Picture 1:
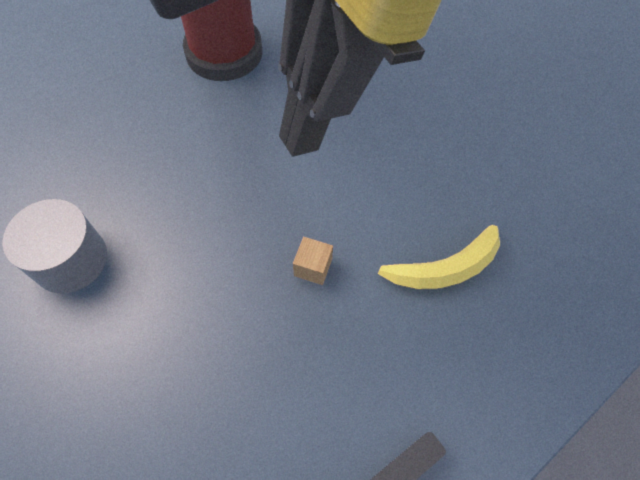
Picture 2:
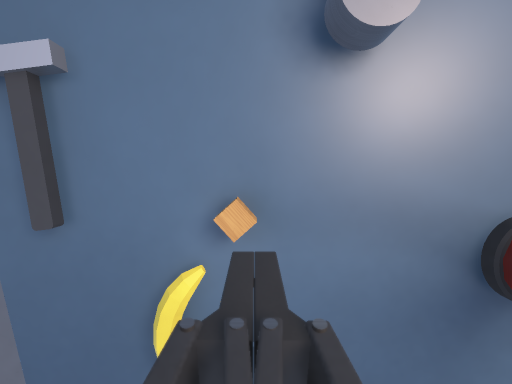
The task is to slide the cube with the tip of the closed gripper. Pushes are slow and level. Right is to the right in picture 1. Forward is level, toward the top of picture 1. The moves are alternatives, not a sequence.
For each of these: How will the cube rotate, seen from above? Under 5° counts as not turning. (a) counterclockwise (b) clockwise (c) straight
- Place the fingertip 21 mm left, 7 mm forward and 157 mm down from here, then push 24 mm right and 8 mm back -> b
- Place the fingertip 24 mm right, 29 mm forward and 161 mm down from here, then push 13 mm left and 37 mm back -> c
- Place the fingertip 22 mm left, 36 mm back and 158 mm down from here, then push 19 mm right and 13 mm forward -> b
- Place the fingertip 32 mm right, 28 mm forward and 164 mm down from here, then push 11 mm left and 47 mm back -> b
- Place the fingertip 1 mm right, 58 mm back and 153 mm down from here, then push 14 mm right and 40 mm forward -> a
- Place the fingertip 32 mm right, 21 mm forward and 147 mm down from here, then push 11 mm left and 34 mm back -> b
